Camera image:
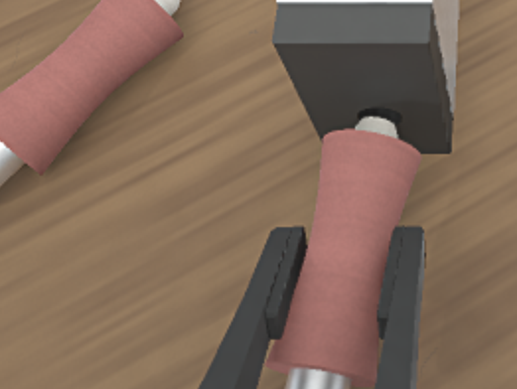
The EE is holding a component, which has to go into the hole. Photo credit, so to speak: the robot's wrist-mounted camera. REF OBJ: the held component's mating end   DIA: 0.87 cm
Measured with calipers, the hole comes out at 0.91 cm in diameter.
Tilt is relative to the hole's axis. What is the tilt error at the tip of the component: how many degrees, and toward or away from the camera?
2° toward the camera
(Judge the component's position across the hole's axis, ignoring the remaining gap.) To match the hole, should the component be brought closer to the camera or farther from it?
Farther
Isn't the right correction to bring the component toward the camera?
No
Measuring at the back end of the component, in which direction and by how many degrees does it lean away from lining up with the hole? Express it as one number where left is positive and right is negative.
+7°
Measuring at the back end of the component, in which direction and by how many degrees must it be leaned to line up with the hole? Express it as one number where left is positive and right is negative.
-7°
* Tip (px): (378, 124)
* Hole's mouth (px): (379, 117)
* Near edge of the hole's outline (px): (380, 108)
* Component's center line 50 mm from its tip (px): (318, 386)
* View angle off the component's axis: 69 degrees
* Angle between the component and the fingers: 33 degrees
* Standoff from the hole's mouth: 3.1 mm
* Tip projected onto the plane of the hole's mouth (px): (379, 109)
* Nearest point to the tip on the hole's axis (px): (378, 131)
